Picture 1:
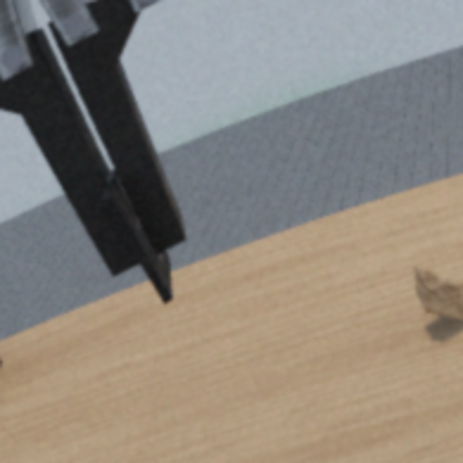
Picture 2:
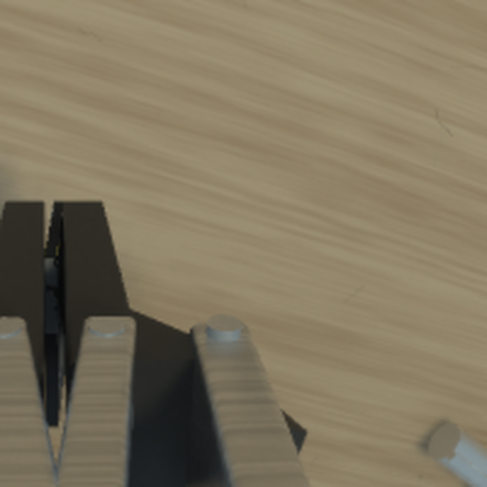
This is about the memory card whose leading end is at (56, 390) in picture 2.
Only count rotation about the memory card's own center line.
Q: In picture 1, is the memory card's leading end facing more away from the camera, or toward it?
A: Toward
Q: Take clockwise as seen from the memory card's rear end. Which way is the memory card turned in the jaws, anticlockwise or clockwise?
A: Clockwise
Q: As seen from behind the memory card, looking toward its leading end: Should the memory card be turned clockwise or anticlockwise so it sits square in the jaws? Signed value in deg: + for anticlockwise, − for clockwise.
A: 4
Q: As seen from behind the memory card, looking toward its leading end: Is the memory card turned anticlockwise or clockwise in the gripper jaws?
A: Clockwise
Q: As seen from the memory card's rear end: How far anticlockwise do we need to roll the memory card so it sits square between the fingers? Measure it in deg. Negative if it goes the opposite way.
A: 4
